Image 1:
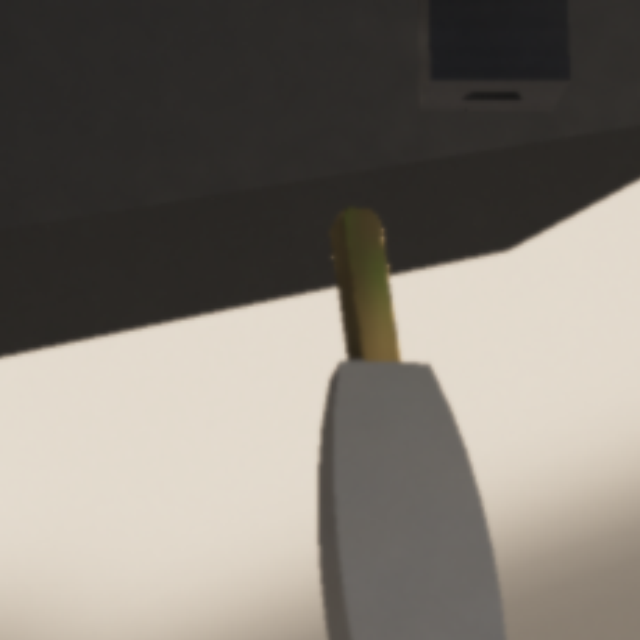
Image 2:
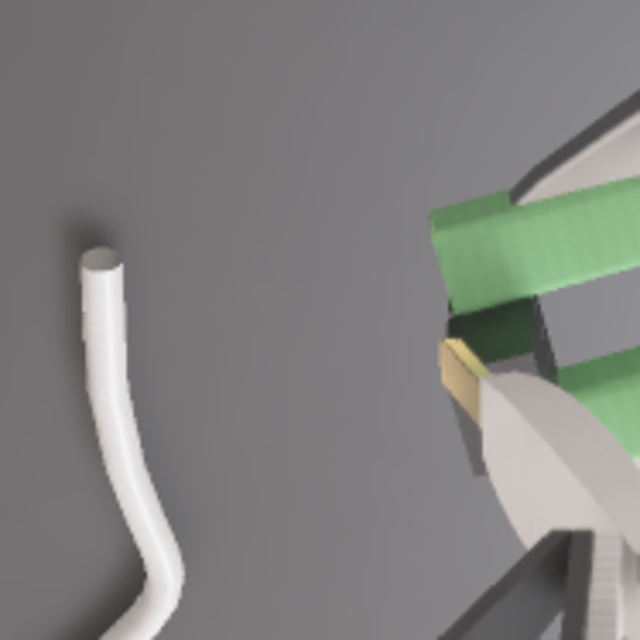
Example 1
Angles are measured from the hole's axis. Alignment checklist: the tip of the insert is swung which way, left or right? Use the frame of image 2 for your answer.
left
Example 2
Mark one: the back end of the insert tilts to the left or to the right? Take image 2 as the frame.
right
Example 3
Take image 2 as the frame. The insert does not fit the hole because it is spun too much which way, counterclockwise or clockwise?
clockwise
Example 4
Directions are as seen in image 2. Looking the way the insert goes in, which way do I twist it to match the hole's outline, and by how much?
Counterclockwise, 13°
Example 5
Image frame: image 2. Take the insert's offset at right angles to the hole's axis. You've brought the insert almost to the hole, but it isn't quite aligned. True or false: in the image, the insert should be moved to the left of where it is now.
False
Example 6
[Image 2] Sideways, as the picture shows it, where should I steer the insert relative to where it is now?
Further right
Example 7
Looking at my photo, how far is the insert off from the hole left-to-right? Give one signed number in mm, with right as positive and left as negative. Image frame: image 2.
-5 mm
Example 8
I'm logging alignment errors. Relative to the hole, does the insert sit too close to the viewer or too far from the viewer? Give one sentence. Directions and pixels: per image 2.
It sits too close to the viewer.
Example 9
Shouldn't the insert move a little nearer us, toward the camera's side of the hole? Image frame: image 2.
No
